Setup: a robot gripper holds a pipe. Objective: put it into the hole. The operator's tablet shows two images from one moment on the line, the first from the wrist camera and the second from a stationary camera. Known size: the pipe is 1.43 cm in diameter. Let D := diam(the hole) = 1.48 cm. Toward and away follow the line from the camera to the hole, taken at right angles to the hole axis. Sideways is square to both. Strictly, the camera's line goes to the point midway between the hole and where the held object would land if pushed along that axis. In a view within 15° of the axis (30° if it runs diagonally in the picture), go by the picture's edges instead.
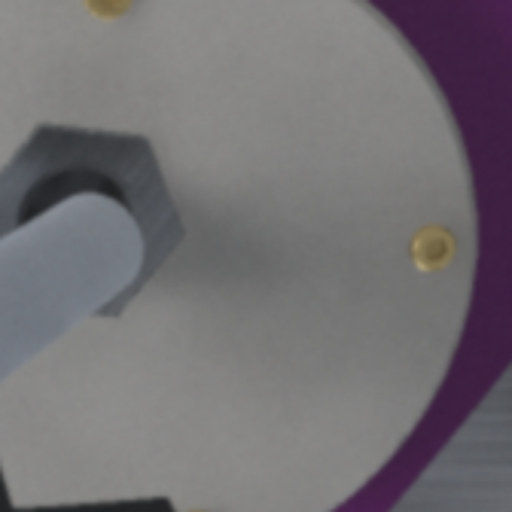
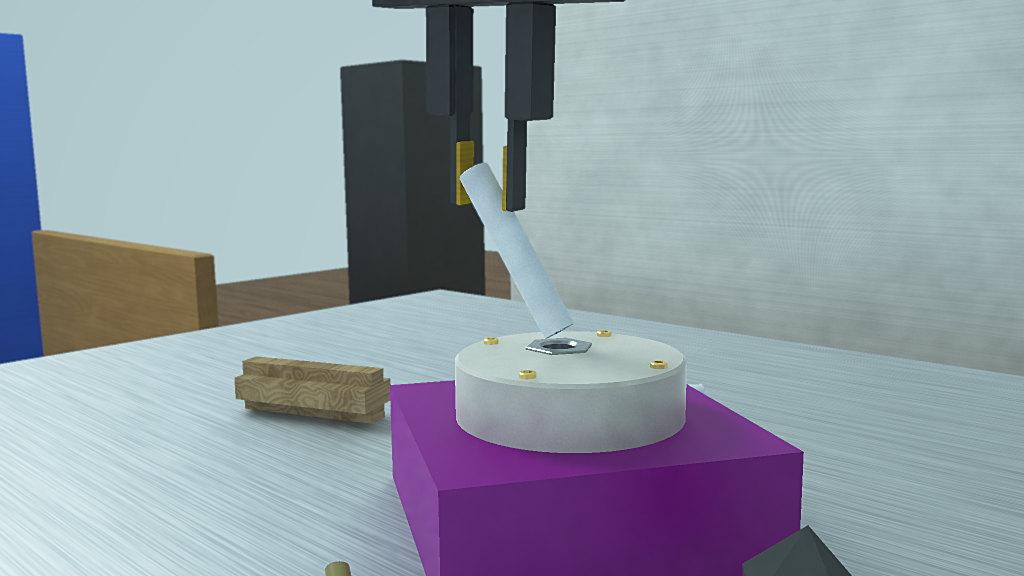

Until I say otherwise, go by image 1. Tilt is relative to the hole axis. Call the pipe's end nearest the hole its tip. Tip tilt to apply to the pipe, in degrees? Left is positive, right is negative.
+30.1°
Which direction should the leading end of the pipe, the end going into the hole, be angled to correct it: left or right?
left
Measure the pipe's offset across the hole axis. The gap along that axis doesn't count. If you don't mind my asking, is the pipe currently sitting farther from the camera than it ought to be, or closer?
farther
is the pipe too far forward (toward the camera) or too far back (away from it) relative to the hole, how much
too far back, 1.9 mm
